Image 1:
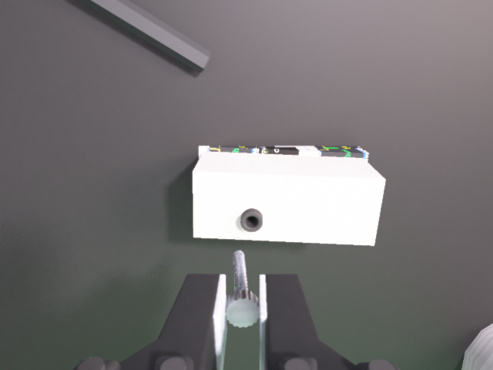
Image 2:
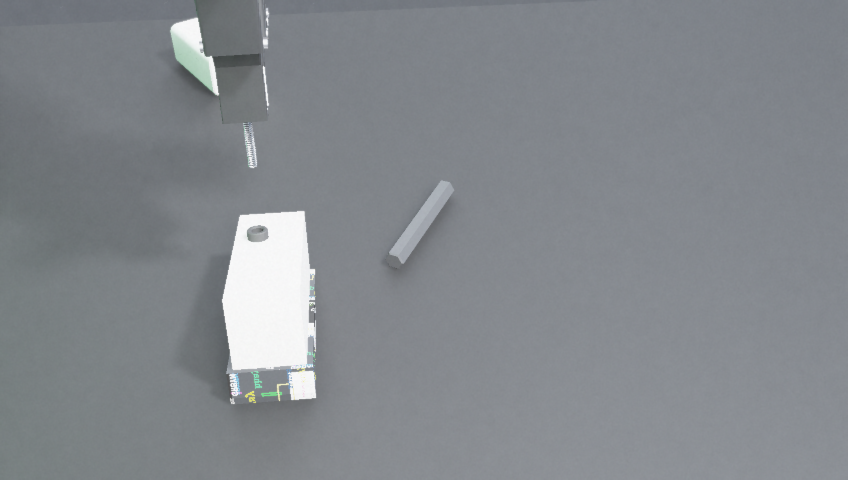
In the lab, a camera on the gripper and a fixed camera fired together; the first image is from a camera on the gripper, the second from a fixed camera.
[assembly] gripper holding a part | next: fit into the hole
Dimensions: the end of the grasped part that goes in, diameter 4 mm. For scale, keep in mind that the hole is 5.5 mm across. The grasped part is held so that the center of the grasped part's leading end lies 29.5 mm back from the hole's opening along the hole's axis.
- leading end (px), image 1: [238, 255]
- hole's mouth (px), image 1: [251, 222]
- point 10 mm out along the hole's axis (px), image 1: [251, 233]
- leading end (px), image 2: [252, 166]
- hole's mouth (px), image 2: [257, 229]
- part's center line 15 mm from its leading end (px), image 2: [249, 135]
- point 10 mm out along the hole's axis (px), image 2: [254, 209]
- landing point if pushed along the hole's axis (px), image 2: [260, 225]
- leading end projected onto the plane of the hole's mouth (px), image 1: [241, 219]
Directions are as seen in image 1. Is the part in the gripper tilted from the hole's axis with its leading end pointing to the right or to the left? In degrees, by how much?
5° left
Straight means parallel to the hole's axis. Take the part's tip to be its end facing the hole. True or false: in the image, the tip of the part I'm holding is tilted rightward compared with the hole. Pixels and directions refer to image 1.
False
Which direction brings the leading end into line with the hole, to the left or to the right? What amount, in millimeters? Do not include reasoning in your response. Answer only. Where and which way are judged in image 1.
4.3 mm right
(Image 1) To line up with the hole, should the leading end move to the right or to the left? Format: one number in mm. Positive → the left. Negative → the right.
-4.3
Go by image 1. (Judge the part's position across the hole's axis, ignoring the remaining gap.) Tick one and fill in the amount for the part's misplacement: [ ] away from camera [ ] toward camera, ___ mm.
Toward camera, 1.0 mm
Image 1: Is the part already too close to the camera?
Yes
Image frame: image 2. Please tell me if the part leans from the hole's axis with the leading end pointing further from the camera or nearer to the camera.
further
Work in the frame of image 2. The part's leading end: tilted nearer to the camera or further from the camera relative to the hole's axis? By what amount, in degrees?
5° further
